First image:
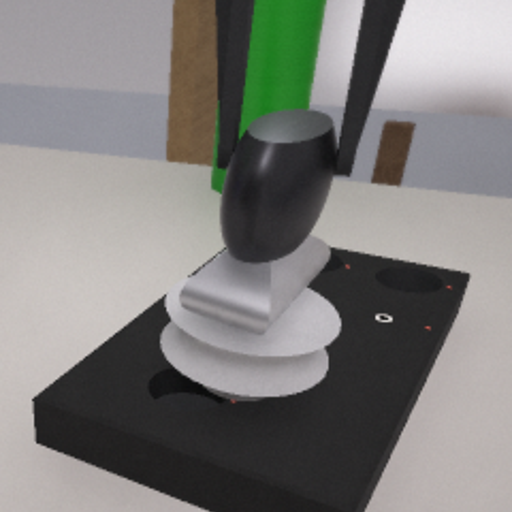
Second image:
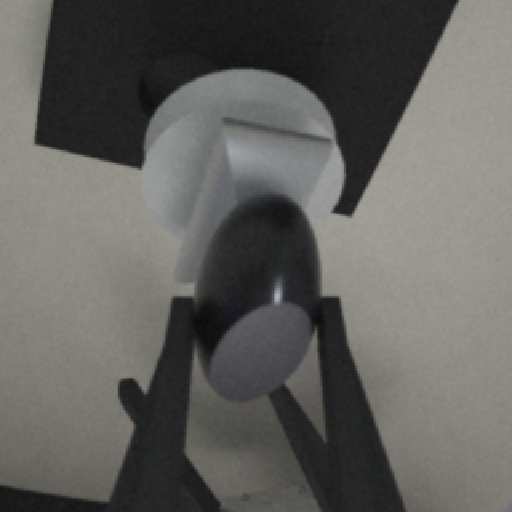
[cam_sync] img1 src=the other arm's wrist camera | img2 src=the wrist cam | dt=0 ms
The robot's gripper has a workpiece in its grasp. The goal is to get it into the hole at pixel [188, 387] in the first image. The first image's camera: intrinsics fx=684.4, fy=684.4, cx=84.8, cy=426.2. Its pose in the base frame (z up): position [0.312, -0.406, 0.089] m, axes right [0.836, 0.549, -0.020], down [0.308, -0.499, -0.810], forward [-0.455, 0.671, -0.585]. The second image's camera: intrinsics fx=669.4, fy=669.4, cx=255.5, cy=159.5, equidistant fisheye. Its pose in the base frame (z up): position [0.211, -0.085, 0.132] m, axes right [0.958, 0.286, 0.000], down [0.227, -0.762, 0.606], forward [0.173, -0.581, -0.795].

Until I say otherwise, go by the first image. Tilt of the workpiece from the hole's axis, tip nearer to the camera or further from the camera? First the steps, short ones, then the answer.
If it were straight, the workpiece would be seen about 59° from end-on
It's seen about 57° from end-on
Its back end leans 59 - 57 = 2° nearer to the camera, so its tip points further from the camera
So: Further
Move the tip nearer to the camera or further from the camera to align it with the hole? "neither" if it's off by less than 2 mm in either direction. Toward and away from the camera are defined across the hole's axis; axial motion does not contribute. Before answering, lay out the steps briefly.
The first image: tip at [237, 377], hole at [188, 387]
The second image: tip at [238, 127], hole at [184, 95]
Let g be the gap along the axis, d the offset away from the first image's camera, and s the offset to the right in the first image
s ≈ 17.3 mm
In the first image it looks 5.0 mm out along the axis: 0.84 g + 0.53 d - 0.02 s = 5.0
In the second image it looks 7.0 mm out along the axis: 0.53 g - 0.81 d - 0.24 s = 7.0
Solving: g = 10.7 mm, d = -6.8 mm
So: Further
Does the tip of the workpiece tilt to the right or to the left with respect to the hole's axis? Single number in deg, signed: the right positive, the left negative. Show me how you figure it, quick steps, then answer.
Tip at [237, 377]
50 mm back along its center line: [265, 245]
If it were straight, that would be at [254, 242]
The difference has a component of 11.1 px to the right
At about 3.25 px/mm, that's 11.1 / 3.25 = 3.4 mm
Its back end leans asin(3.4 / 50) = 4° that way, so its tip points to the left
So: -4
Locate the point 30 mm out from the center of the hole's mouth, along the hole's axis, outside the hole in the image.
[194, 316]
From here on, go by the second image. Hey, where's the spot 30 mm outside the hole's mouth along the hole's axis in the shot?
[175, 150]
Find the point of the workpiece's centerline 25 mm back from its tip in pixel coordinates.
[243, 179]
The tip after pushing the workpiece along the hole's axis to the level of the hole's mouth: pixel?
[239, 109]
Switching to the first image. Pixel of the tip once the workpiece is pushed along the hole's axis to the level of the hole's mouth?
[234, 401]
